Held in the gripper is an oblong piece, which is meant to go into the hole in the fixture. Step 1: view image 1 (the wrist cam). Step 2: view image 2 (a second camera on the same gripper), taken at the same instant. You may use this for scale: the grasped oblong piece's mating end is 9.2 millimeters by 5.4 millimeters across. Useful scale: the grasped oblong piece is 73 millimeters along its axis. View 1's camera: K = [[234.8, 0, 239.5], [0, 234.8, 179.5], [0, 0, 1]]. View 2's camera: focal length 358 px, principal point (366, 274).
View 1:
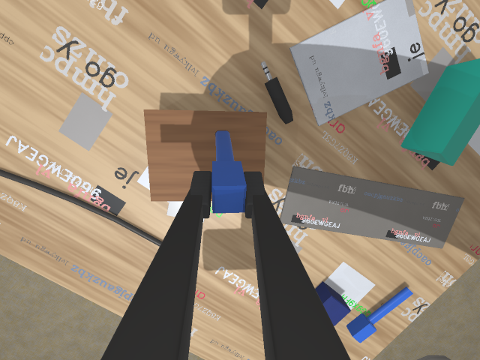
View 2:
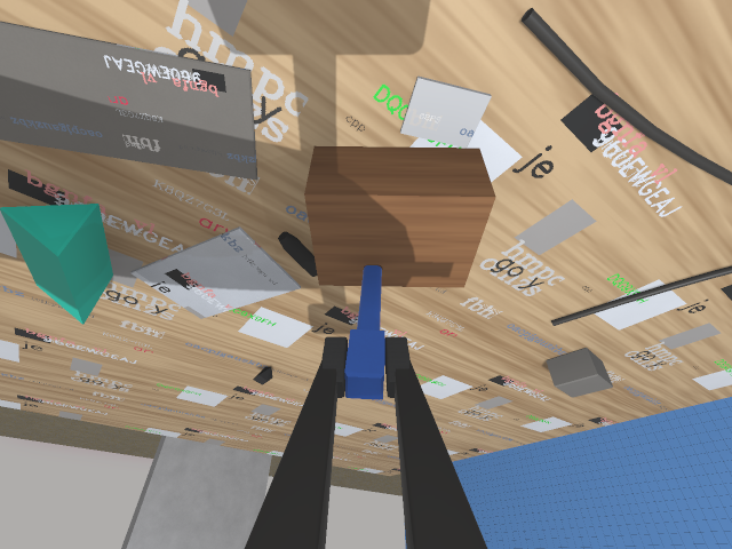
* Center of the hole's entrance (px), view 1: (222, 134)
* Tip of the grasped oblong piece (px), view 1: (222, 134)
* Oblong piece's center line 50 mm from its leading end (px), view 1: (226, 172)
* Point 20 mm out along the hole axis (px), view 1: (222, 136)
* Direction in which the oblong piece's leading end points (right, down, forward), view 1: [-0.10, -0.52, 0.85]
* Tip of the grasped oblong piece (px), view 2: (372, 269)
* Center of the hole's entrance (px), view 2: (373, 268)
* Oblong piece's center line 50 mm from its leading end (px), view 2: (367, 340)
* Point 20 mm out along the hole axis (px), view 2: (372, 300)
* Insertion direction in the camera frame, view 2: [0.02, -0.77, 0.64]
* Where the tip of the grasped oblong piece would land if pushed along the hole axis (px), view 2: (372, 268)
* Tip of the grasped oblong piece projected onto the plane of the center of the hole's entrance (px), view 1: (222, 134)

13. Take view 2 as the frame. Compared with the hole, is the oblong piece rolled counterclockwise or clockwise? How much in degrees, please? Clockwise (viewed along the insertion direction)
0 degrees

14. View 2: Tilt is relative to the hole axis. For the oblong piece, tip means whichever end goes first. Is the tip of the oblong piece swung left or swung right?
It's swung right.

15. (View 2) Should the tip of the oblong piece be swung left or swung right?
It should be swung left.

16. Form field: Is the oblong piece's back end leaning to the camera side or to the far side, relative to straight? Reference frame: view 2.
The back end leans 17° to the camera side.

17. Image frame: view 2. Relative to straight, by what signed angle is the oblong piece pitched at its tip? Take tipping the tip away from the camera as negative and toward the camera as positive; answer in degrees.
-17°

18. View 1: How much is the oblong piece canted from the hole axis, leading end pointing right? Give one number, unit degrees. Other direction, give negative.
-2

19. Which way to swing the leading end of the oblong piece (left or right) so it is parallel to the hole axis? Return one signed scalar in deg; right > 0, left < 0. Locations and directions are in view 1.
2
